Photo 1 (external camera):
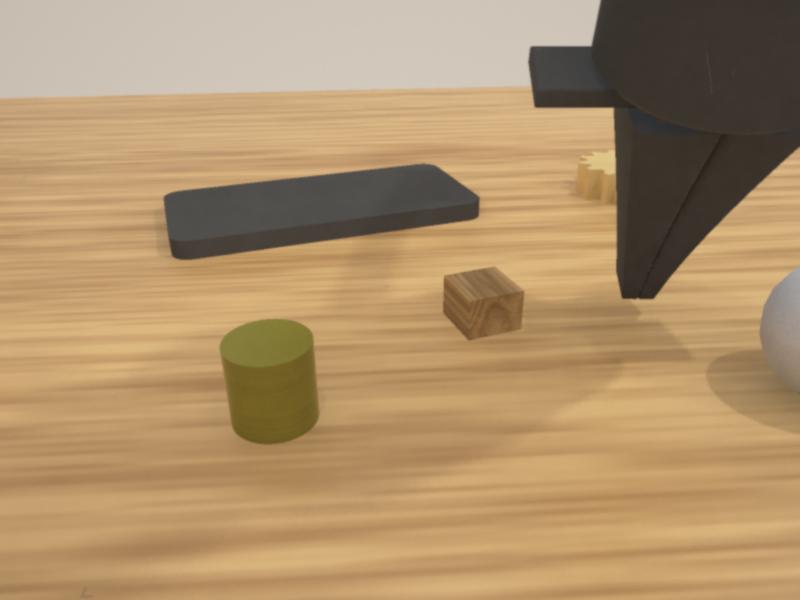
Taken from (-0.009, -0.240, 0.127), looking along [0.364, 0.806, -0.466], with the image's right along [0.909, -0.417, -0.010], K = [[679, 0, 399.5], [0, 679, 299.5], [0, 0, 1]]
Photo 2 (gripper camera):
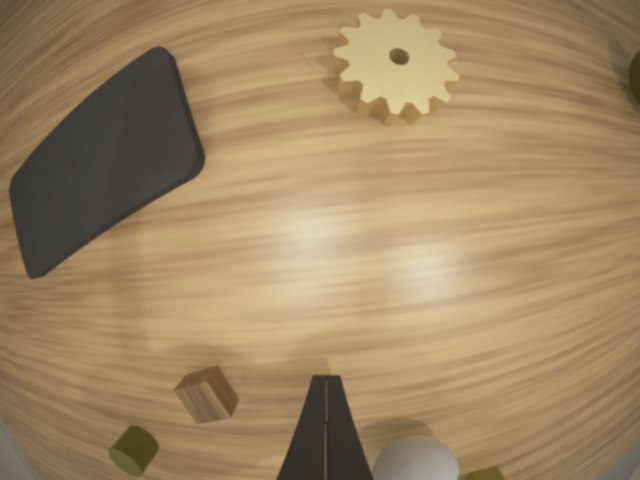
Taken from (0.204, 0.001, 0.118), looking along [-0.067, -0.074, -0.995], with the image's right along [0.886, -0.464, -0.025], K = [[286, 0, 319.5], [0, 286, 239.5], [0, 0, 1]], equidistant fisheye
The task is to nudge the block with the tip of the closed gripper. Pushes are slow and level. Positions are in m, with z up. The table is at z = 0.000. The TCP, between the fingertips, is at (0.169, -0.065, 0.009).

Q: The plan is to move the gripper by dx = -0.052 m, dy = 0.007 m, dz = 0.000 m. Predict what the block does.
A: It slides, and turns clockwise by about 30° (seen from above).
